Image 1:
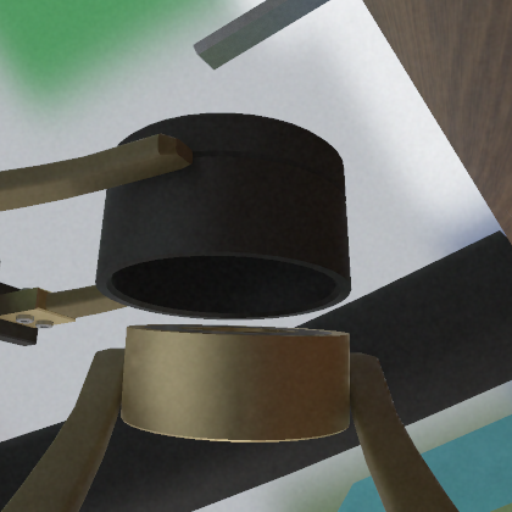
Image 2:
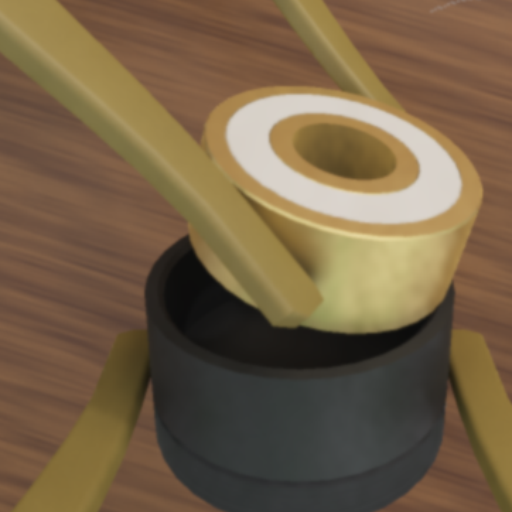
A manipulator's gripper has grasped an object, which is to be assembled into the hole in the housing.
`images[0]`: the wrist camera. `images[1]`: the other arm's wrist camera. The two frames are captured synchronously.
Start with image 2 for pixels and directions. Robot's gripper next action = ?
Tilt the object's back end 12° to the left and 7° away from the viewer, pivoting on its leading end. Shift the object 3 mm to the left and 2 mm toward the viewer. Then slide it straight in.

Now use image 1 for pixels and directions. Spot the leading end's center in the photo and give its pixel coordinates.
(237, 329)

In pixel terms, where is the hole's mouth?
(223, 291)

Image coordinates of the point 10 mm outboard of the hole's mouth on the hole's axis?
(221, 345)

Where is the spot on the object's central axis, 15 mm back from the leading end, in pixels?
(235, 412)

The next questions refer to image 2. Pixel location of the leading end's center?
(321, 235)

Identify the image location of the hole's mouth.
(299, 277)

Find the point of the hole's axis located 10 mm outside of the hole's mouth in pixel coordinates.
(299, 220)

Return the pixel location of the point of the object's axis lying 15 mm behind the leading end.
(343, 155)

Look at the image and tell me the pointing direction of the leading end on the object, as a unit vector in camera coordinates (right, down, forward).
[-0.21, 0.87, 0.45]

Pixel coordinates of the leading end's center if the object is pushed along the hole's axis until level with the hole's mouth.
(320, 272)

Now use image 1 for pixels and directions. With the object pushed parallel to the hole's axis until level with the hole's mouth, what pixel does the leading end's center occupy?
(238, 295)
